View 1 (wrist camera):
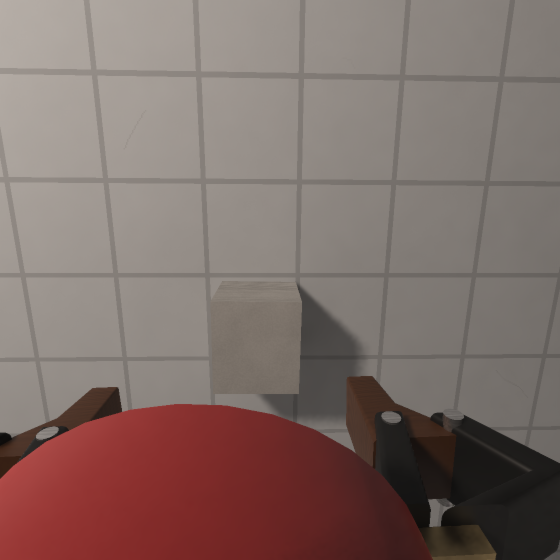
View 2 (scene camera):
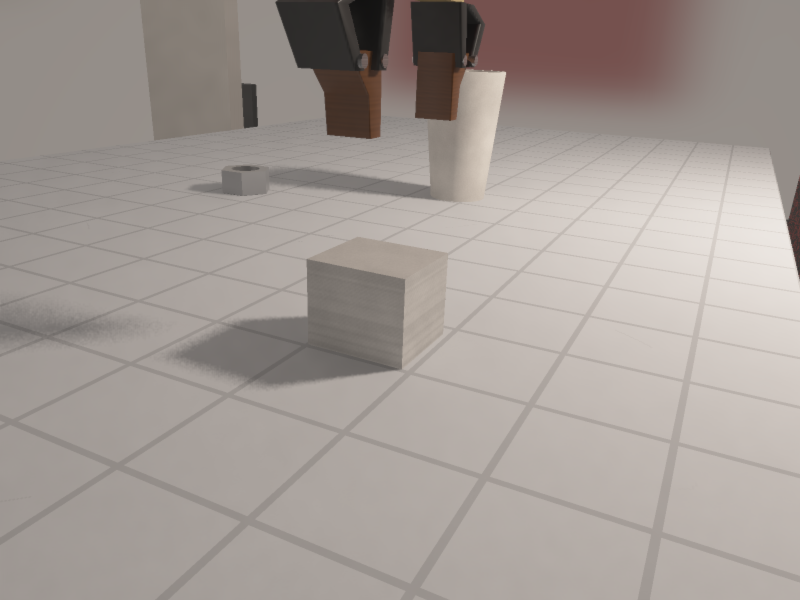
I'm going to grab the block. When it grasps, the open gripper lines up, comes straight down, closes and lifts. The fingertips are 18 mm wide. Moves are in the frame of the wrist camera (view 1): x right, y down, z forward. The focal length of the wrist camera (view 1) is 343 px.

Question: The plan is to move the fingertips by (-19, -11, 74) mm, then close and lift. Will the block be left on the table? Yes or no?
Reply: Yes

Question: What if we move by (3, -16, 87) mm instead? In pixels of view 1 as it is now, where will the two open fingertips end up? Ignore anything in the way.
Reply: (198, 324) and (322, 319)

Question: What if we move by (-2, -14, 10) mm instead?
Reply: (130, 360) and (335, 351)

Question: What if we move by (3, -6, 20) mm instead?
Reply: (154, 374) and (344, 366)

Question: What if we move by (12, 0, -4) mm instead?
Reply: (156, 417) and (388, 406)

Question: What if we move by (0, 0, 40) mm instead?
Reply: (165, 376) and (328, 369)

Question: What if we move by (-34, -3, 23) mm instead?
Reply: (62, 379) and (247, 371)

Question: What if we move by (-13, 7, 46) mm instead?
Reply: (141, 388) and (298, 382)
